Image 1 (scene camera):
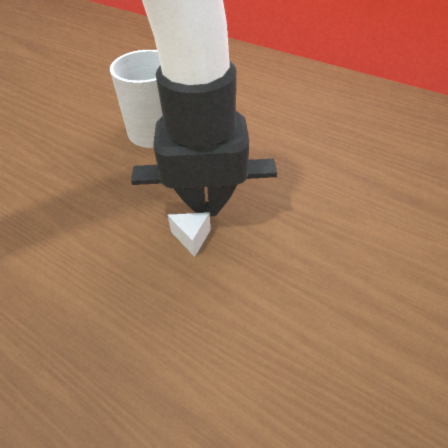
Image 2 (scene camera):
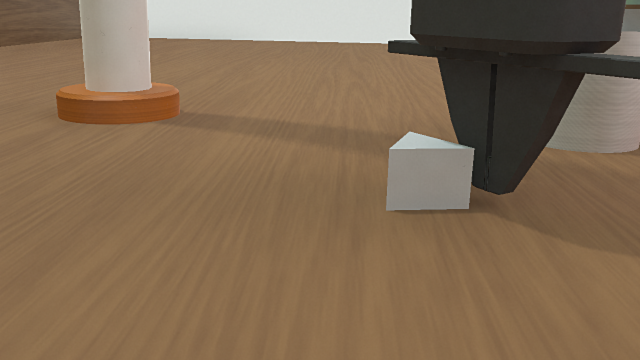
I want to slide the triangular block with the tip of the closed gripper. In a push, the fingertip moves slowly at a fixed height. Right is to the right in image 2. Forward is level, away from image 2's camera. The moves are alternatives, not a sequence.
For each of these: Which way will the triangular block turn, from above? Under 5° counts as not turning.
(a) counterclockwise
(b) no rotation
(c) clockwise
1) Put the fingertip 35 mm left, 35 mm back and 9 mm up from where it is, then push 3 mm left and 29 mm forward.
c
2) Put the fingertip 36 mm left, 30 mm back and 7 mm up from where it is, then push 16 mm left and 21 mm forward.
c
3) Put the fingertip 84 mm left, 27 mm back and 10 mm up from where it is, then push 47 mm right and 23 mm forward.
a
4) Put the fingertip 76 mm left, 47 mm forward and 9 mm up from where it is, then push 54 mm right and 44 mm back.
c
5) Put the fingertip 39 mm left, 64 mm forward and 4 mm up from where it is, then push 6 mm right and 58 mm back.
b
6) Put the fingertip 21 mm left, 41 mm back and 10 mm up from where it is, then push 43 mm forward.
a
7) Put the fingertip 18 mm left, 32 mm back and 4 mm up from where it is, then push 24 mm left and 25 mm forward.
c
